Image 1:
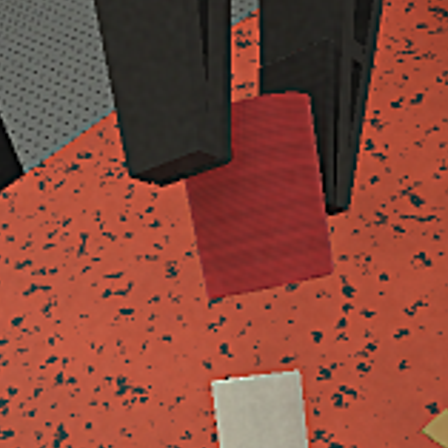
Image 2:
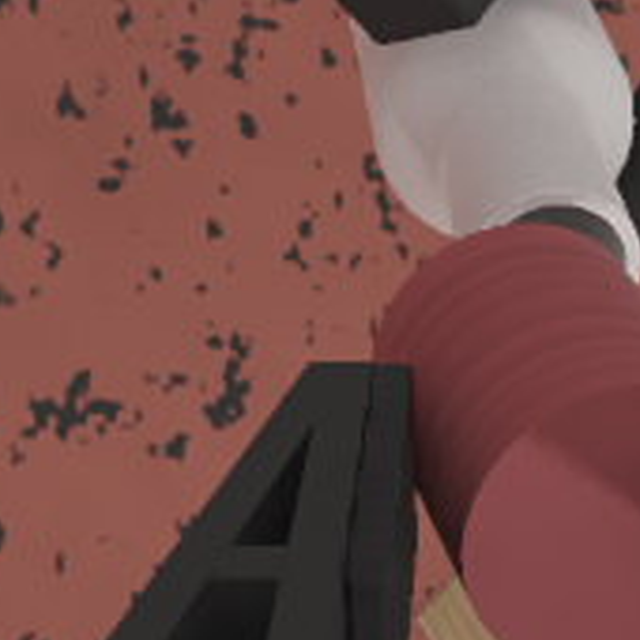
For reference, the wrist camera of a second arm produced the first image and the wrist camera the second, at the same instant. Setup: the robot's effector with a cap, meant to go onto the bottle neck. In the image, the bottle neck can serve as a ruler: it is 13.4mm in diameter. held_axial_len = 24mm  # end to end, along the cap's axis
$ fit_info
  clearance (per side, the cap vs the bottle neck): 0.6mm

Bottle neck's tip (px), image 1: (255, 375)
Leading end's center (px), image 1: (270, 286)
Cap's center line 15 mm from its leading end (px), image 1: (252, 182)
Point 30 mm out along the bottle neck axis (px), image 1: (230, 167)
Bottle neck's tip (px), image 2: (555, 270)
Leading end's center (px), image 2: (509, 352)
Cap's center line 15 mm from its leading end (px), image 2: (576, 458)
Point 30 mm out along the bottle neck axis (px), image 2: (630, 489)
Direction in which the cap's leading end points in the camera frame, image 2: [-0.30, -0.37, 0.88]
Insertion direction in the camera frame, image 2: [-0.16, -0.42, 0.89]
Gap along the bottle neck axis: 0.0131 m
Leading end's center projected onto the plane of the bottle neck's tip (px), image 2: (485, 266)
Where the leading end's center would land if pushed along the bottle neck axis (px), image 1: (280, 372)
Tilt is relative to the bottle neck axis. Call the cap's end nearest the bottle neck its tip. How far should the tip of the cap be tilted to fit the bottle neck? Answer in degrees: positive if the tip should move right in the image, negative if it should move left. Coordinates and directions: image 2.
+8.5°
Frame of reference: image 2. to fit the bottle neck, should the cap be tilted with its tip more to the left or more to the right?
right
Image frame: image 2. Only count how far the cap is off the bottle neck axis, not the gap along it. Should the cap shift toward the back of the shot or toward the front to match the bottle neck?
Toward the back
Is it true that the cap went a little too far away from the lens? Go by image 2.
No
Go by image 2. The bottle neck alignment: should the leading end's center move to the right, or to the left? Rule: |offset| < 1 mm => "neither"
Right
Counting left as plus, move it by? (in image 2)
-4.9 mm
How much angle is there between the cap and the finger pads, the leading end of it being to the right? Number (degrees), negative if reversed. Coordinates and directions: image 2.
-16.5
